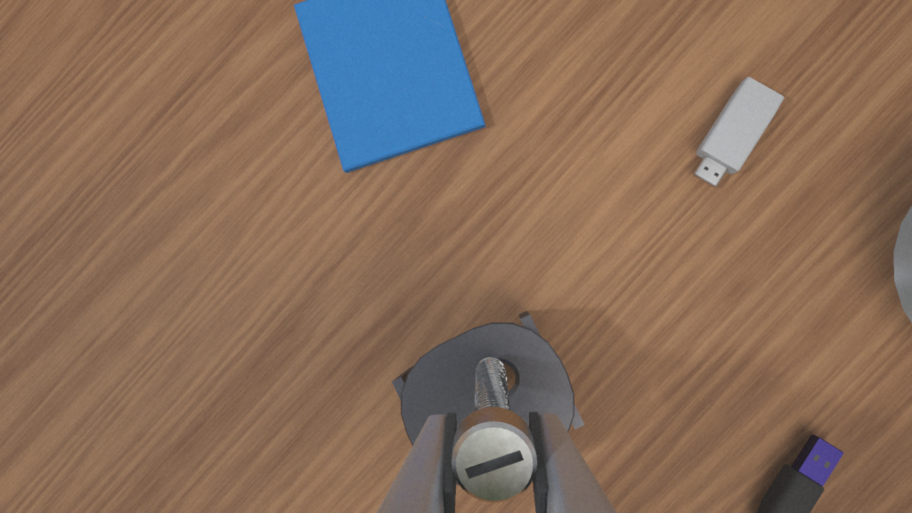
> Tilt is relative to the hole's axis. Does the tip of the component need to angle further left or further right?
Further right

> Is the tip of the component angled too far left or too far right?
Too far left

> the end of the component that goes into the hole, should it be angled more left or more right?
right

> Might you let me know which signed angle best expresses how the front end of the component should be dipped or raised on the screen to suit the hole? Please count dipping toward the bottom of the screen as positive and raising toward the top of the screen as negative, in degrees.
+9.9°

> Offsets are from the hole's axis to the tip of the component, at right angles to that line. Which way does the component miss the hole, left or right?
left

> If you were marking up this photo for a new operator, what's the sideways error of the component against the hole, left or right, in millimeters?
Left, 2 mm

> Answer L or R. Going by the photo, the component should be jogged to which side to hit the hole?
R

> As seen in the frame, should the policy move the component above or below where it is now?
Below

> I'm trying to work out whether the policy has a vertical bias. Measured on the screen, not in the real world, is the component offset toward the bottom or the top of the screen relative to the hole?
Top
